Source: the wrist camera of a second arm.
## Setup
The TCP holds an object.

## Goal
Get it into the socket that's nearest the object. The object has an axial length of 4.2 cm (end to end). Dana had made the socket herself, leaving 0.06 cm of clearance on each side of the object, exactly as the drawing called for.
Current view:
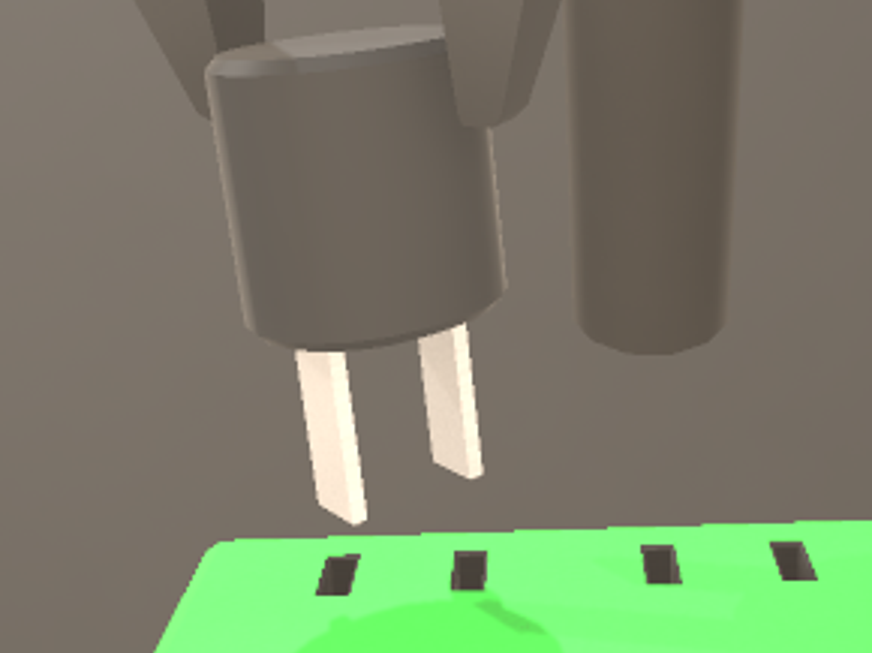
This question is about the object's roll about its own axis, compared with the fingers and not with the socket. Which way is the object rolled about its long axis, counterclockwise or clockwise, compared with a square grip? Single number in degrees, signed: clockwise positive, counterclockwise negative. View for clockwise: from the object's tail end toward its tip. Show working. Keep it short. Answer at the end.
Across its tip, its midline runs from (335, 517) to (464, 468)
Square in the fingers, that would run from (363, 526) to (437, 462)
So it's rolled about 28° clockwise
Answer: 28
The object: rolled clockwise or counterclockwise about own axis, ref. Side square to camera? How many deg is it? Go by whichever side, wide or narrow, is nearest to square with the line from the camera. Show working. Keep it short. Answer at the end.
Across its tip, its midline runs from (335, 517) to (464, 468)
Square to the camera, that would run from (326, 503) to (477, 481)
So it's rolled about 29° counterclockwise
Answer: 29° counterclockwise
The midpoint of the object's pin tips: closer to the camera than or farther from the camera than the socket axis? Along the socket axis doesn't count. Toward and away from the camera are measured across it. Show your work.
Tip at (402, 492), socket at (403, 572)
Gap along the axis ≈ 9.2 mm
Pushed straight in, it lands at (408, 580)
Its miss has a component of 8.6 px closer to the camera
Scale that way ≈ 4.96 px/mm
Offset = 8.6 / 4.96 = 1.7 mm
Answer: Closer
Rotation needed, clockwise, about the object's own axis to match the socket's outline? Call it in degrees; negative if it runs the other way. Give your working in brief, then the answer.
Across its tip, its midline runs from (335, 517) to (464, 468)
Matched to the socket, that would run from (326, 498) to (477, 486)
So it's rolled about 38° counterclockwise
Answer: 38
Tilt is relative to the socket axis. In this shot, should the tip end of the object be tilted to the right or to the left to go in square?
It should be tilted to the left.
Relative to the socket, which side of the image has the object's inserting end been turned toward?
Right
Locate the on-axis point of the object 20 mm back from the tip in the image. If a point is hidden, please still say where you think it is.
(375, 287)
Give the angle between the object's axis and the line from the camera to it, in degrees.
66
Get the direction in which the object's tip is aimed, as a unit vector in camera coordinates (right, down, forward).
[0.09, 0.95, 0.29]
